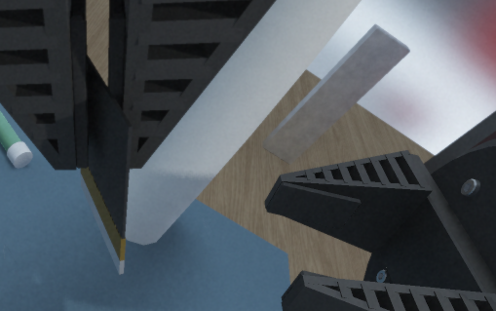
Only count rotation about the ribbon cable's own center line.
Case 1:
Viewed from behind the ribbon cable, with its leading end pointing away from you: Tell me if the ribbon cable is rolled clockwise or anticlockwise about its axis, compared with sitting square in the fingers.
anticlockwise
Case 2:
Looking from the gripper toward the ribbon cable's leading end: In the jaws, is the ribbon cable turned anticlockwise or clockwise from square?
anticlockwise
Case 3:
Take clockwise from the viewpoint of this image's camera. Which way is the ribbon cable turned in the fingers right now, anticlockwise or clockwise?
anticlockwise
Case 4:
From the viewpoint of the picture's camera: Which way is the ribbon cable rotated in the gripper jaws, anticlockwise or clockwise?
anticlockwise
